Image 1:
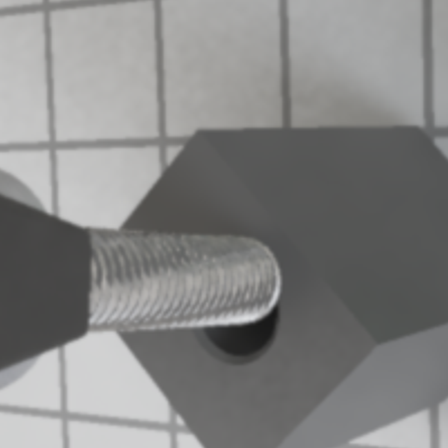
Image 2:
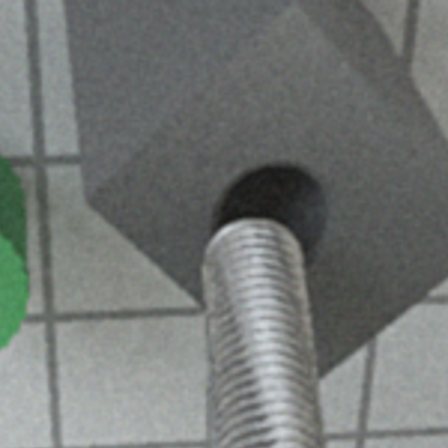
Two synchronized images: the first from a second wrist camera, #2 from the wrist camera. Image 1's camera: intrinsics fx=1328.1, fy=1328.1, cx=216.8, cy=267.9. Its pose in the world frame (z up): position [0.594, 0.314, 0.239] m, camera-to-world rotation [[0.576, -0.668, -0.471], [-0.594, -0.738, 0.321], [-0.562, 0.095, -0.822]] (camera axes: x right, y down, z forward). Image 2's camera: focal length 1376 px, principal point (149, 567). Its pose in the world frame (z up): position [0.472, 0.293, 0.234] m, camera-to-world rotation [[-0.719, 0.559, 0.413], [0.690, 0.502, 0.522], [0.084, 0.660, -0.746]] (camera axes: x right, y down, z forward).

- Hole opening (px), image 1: (232, 310)
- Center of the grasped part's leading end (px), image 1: (243, 280)
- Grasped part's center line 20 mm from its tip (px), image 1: (166, 280)
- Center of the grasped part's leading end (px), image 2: (252, 259)
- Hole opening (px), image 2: (275, 221)
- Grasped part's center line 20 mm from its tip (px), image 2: (261, 366)
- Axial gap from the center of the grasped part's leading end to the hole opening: 0.9 mm
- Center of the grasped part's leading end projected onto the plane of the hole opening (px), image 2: (251, 255)
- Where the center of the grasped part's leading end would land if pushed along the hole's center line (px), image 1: (247, 279)
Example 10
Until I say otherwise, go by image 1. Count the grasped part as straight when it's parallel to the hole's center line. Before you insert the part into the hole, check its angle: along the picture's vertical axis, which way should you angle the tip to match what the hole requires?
Up
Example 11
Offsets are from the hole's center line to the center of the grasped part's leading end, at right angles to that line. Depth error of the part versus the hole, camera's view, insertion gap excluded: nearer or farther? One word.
nearer
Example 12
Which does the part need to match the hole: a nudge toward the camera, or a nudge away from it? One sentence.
It needs a nudge away from the camera.
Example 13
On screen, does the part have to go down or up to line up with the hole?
Down
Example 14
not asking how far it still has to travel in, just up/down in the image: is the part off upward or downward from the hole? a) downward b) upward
b
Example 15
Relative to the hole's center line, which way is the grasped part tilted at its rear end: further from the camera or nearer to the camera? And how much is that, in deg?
6° nearer
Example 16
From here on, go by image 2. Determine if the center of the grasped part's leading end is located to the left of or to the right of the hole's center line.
Left
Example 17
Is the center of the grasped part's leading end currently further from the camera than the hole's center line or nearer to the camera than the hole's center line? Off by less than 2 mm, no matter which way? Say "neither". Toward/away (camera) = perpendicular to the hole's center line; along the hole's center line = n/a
Further
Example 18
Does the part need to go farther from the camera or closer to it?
Closer to the camera, by 3.3 mm.
